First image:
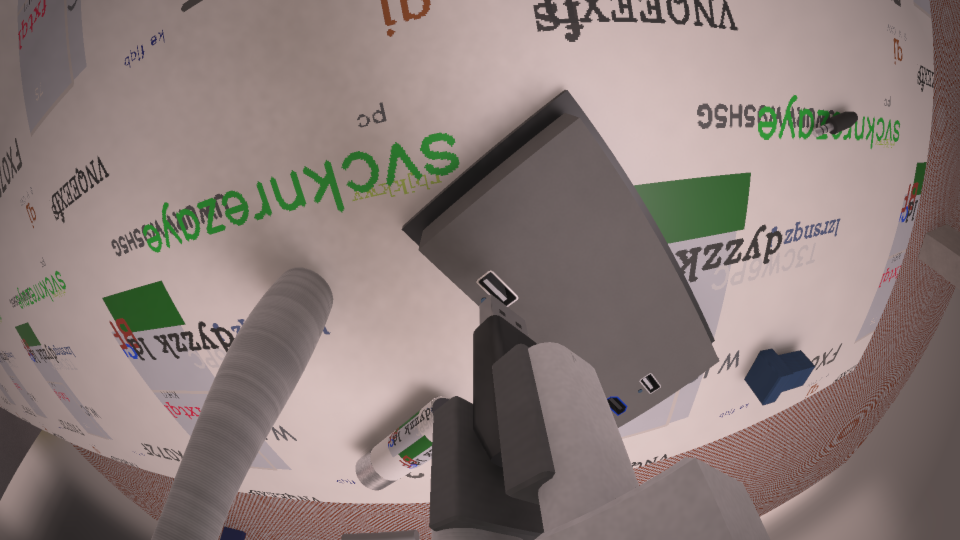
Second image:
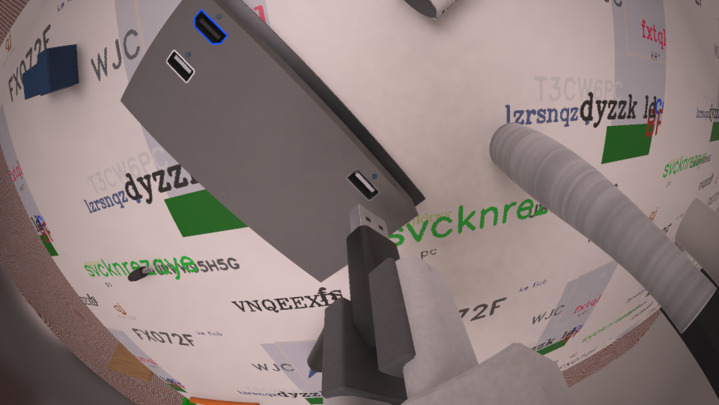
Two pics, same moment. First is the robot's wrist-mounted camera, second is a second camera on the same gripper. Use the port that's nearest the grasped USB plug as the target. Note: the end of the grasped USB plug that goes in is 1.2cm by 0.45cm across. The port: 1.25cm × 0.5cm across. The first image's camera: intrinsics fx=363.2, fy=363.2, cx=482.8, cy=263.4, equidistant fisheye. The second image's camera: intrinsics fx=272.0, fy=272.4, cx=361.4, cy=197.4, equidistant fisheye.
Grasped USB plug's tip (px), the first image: (502, 313)
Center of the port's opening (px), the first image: (497, 290)
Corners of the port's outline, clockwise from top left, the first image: (477, 281), (490, 271), (517, 298), (504, 307)
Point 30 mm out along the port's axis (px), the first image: (509, 360)
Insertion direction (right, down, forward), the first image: [-0.06, -0.47, 0.88]
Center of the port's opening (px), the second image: (363, 185)
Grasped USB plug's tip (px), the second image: (367, 216)
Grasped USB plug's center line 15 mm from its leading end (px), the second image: (373, 249)
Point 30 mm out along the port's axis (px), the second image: (370, 233)
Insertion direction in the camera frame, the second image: [-0.06, -0.47, 0.88]
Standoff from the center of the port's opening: 16.2 mm
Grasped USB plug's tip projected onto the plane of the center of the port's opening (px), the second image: (364, 193)
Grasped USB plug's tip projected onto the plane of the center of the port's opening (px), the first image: (496, 280)
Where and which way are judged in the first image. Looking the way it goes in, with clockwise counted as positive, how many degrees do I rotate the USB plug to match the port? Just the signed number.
+7.8
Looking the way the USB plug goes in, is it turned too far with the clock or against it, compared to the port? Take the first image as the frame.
Against it
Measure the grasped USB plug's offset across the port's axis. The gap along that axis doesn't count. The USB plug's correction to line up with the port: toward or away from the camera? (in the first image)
Away
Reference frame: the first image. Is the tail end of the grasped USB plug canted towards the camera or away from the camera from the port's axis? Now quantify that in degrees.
5.7° towards
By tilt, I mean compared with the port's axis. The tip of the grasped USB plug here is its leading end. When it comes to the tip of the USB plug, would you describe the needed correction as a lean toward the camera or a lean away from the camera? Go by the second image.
Away
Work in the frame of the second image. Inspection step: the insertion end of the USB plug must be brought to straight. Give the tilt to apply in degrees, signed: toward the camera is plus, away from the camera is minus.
-5.7°
